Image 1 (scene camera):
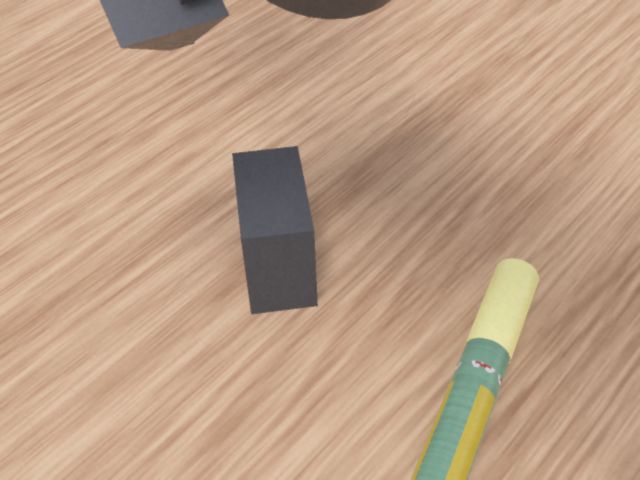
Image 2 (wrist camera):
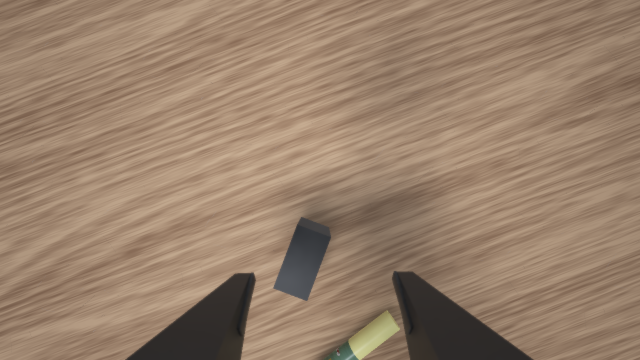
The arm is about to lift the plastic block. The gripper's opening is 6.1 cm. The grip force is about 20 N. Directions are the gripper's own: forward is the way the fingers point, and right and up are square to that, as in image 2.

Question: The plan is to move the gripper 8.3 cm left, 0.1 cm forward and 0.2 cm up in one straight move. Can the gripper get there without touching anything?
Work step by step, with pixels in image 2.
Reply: Path of the gripper's tip: [323, 275] to [135, 271]
Height above the table: 10.1 cm to 10.1 cm
Nothing is in the way.
Answer: Yes.

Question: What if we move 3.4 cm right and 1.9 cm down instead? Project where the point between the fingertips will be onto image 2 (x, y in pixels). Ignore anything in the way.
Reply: [394, 298]

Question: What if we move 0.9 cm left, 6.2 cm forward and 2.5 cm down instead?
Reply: [309, 220]

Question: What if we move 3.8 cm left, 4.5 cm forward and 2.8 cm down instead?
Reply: [265, 241]

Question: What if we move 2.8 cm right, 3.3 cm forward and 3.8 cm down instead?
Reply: [367, 265]
